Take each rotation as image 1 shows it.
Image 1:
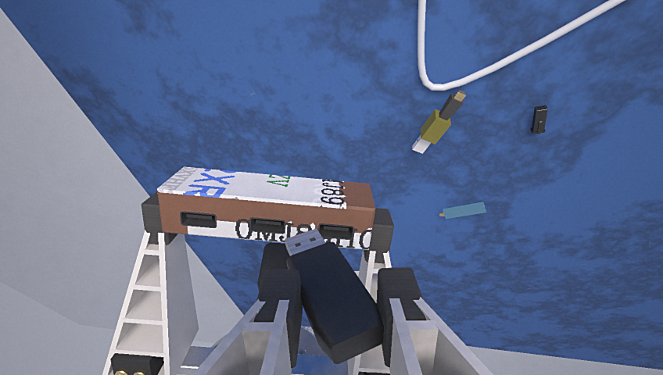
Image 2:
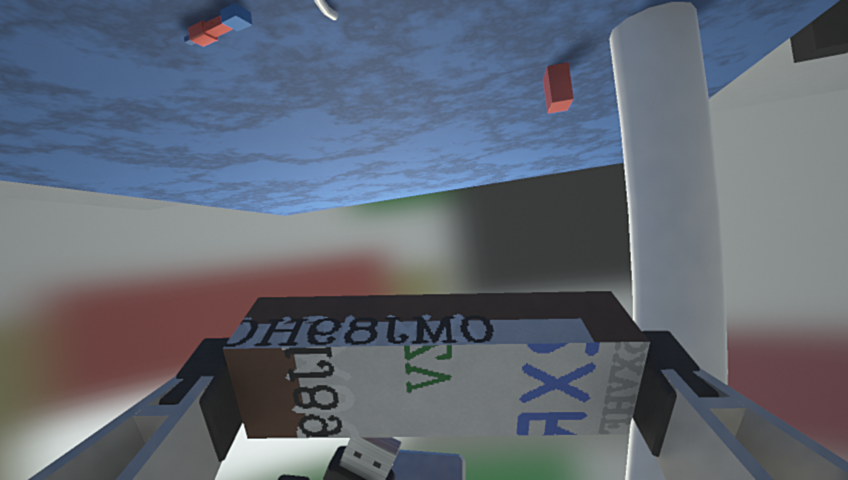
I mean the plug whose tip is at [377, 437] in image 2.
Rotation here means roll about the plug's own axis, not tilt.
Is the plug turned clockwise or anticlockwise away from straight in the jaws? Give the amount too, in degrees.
Anticlockwise, 7°
